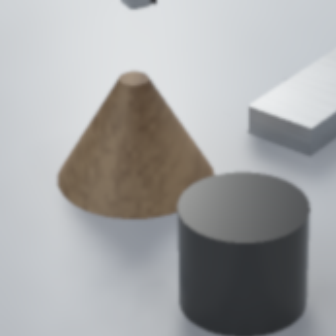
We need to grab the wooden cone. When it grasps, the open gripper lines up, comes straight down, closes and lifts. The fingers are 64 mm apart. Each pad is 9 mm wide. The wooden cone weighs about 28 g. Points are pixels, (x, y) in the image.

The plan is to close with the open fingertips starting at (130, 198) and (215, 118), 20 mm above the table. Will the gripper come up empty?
Yes.
